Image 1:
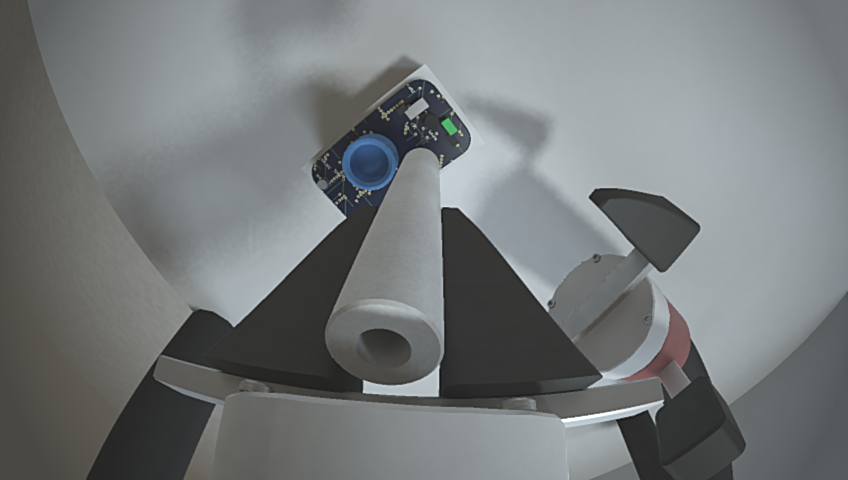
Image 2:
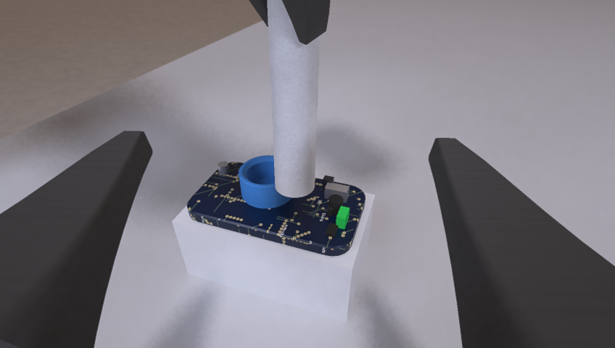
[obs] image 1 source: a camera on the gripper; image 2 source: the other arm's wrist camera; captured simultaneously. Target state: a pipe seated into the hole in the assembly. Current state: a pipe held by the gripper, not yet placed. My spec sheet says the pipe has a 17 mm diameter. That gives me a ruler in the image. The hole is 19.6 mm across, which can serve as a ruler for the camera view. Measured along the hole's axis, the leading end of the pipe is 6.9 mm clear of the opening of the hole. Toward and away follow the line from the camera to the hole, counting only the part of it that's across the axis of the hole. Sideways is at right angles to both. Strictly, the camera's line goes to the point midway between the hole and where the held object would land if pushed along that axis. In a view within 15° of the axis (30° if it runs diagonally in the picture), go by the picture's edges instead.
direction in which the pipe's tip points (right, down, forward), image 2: [-0.02, 0.82, 0.57]
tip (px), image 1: (420,166)
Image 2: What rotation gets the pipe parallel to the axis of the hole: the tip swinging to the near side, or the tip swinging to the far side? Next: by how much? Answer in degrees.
far side, 1.3°
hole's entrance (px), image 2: (266,169)
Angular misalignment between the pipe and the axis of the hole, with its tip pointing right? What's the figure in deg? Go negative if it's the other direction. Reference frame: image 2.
-1.2
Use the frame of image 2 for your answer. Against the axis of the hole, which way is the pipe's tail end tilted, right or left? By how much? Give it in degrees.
right, 1.2°
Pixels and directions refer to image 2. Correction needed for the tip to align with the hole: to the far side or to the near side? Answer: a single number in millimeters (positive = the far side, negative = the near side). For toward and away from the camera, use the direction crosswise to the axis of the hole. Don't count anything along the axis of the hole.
+22.3
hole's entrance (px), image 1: (368,164)
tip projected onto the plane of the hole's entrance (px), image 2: (295,197)
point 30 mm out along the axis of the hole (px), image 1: (354,182)
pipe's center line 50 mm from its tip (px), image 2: (294,70)
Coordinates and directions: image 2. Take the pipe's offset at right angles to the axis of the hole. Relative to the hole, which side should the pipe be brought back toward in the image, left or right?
Left
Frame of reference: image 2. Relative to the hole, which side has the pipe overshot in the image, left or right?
Right
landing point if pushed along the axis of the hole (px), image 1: (421,162)
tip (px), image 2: (294,185)
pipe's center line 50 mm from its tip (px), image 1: (413,201)
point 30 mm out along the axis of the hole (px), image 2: (261,114)
